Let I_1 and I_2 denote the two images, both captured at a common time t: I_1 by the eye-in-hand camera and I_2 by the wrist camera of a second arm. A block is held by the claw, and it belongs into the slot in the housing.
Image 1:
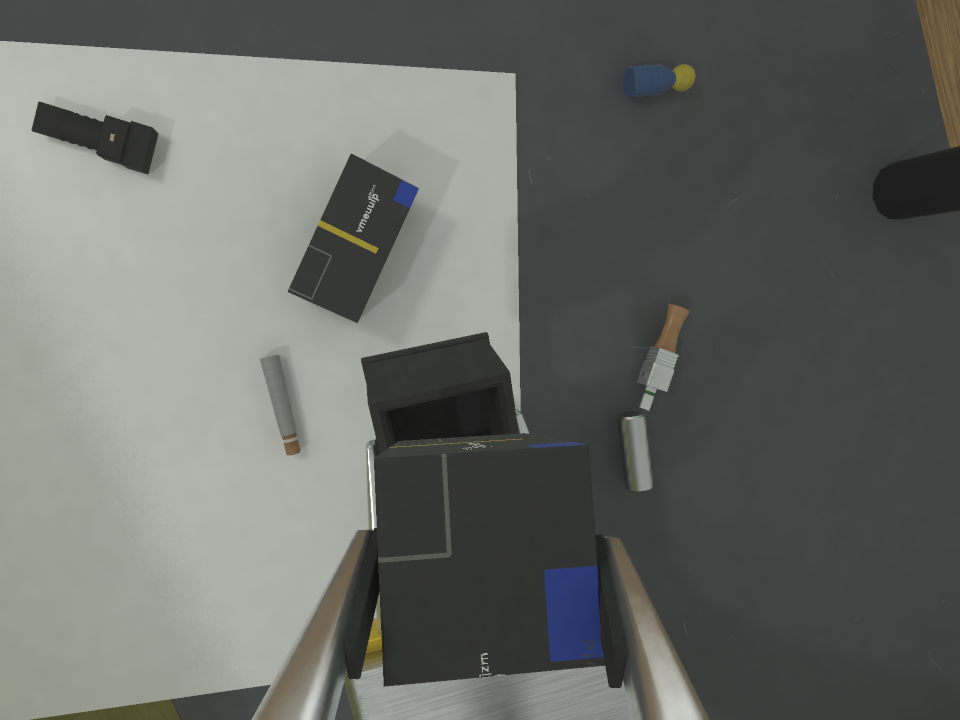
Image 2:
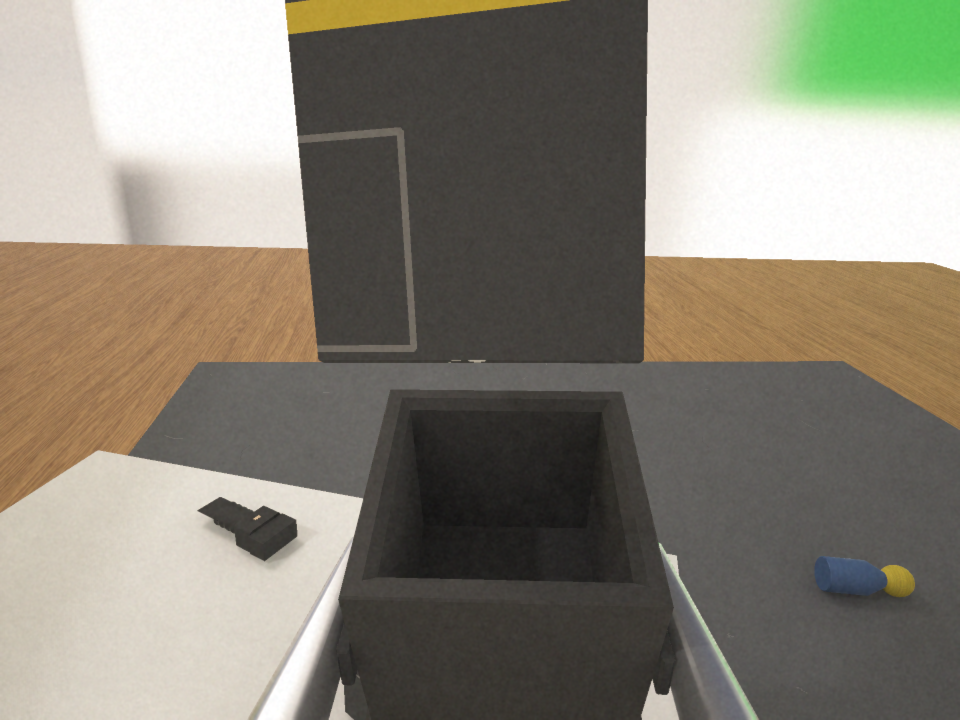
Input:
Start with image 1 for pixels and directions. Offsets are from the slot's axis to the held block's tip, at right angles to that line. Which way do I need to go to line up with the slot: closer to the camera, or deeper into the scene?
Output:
Closer to the camera.
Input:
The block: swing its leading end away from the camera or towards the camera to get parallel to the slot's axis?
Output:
Towards
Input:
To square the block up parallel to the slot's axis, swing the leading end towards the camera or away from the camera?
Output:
Towards
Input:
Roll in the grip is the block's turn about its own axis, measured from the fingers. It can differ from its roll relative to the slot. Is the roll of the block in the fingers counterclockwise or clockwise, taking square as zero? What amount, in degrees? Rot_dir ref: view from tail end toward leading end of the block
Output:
5 degrees counterclockwise
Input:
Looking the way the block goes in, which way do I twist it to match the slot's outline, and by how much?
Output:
Counterclockwise, 9°
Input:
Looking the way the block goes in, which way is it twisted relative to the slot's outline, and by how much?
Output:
Clockwise, 9°
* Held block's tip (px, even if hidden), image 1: [465, 501]
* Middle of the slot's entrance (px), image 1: [452, 451]
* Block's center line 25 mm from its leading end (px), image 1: [470, 512]
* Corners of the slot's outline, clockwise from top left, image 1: [385, 413], [498, 388], [513, 485], [407, 511]
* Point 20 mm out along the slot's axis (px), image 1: [460, 476]
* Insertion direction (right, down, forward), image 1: [-0.20, -0.32, 0.93]
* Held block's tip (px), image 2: [500, 336]
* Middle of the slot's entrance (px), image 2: [504, 476]
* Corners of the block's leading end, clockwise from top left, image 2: [323, 362], [416, 320], [628, 318], [639, 363]
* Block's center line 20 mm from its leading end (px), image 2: [496, 210]
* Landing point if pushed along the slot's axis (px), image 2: [500, 480]
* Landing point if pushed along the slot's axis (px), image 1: [450, 454]
